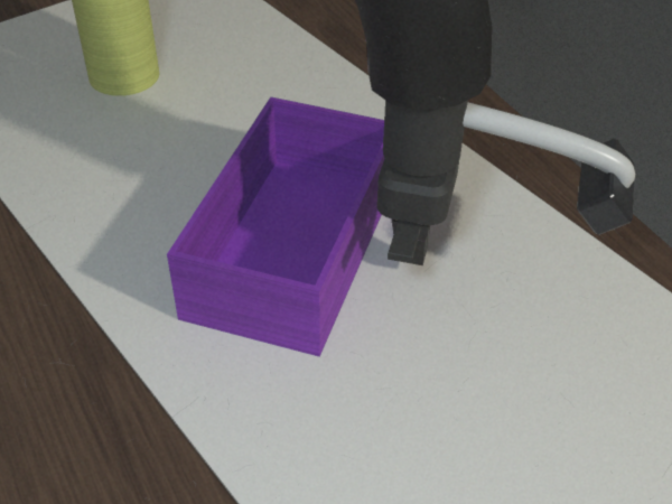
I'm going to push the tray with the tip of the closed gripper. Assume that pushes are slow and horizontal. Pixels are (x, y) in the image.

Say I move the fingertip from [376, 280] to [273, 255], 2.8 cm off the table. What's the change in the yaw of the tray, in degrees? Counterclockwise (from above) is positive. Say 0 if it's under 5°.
-24
